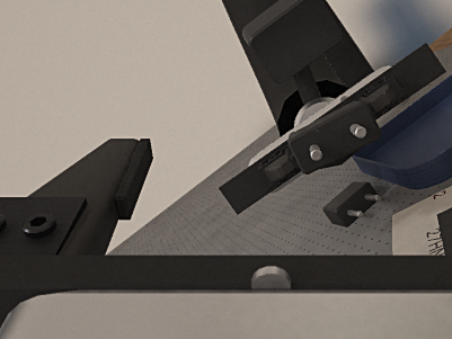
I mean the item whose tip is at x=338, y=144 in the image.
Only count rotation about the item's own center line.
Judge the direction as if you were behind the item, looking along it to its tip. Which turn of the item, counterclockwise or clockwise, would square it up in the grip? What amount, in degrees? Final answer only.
8° clockwise

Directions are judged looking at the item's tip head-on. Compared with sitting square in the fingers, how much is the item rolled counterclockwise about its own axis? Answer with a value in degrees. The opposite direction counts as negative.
-8

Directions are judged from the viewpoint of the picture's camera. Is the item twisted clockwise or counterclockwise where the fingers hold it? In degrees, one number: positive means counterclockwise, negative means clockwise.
-8

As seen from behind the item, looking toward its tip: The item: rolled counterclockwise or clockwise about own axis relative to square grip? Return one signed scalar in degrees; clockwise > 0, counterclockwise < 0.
-8
